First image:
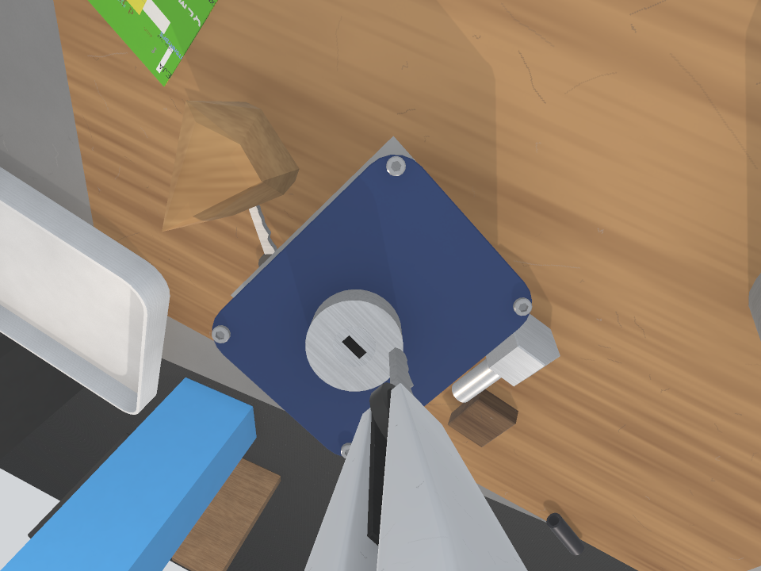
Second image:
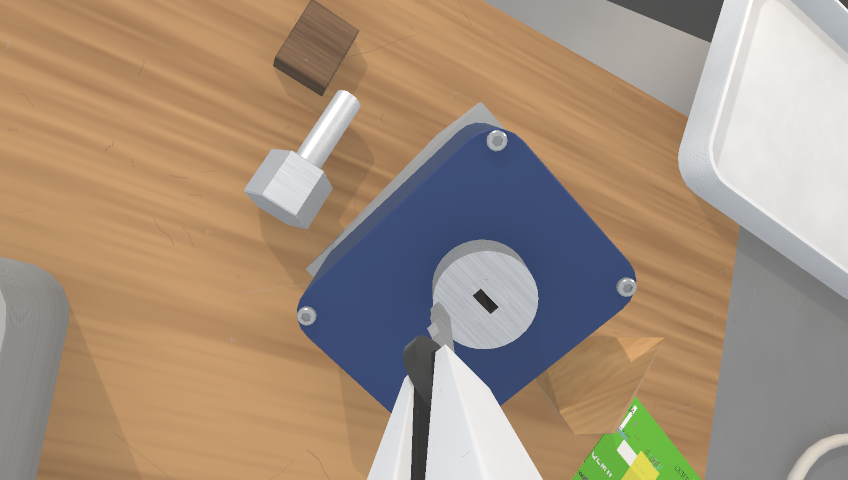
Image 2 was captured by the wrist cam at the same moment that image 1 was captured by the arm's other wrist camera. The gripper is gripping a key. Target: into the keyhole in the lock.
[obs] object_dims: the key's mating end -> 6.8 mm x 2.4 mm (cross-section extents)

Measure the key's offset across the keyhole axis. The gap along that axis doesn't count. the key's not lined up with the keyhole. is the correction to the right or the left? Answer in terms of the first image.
to the left
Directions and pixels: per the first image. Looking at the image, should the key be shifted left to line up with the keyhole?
Yes
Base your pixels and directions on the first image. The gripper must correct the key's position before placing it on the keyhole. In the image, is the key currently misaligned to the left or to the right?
To the right
